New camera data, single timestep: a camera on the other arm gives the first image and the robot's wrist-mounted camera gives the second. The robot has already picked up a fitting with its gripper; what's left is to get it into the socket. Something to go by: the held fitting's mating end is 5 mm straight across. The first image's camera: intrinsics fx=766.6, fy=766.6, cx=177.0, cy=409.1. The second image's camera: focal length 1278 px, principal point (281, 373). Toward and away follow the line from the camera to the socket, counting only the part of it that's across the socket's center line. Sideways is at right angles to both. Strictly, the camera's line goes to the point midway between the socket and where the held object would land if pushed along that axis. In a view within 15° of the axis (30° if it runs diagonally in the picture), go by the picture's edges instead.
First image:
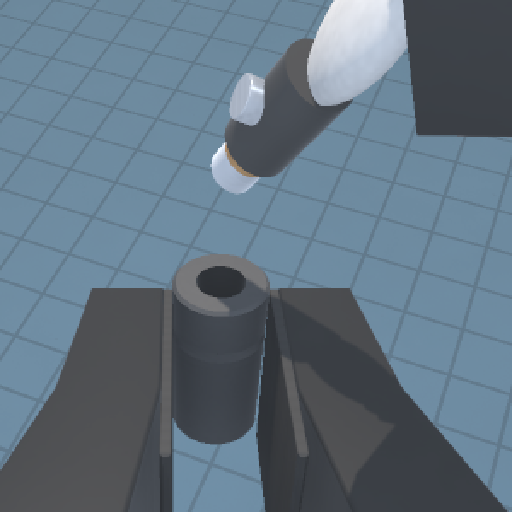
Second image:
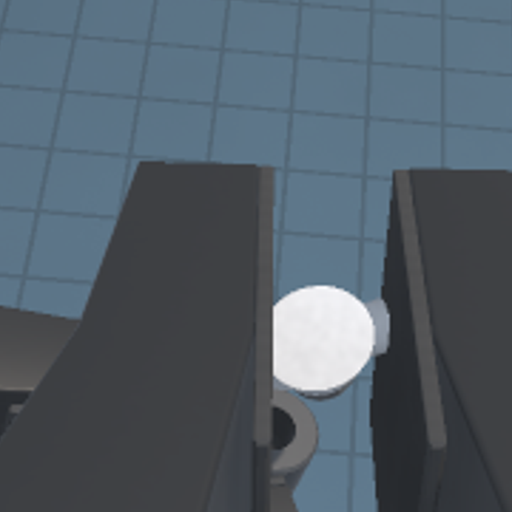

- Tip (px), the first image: (231, 172)
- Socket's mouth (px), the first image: (221, 281)
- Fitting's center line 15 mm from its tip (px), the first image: (313, 82)
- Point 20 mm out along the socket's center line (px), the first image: (230, 115)
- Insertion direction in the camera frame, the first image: [0.00, 0.67, 0.75]
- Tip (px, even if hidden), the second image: (319, 367)
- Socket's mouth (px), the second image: (270, 427)
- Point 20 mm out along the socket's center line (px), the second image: (318, 325)
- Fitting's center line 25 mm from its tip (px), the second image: (318, 356)
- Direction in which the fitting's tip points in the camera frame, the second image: [0.03, 0.03, 1.00]
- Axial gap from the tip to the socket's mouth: 12.7 mm
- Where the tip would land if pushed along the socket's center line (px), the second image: (289, 428)
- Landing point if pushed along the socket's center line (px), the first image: (225, 270)

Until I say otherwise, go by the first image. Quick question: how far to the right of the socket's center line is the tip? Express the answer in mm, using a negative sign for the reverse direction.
0.5

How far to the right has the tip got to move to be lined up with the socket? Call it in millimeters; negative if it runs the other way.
-0.5

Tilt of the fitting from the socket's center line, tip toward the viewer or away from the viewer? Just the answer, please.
Away

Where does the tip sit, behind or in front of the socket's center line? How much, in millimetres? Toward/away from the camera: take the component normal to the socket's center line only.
2.1 mm behind

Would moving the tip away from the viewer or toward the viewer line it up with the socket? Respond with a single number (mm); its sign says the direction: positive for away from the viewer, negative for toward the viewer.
-2.1

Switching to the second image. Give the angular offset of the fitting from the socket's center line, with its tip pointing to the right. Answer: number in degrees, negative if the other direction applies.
1

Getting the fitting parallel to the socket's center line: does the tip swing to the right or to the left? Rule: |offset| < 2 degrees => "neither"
neither

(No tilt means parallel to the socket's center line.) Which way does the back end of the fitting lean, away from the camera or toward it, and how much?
Toward the camera, 35 degrees.

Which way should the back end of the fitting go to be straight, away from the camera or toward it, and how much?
Away from the camera, 35 degrees.
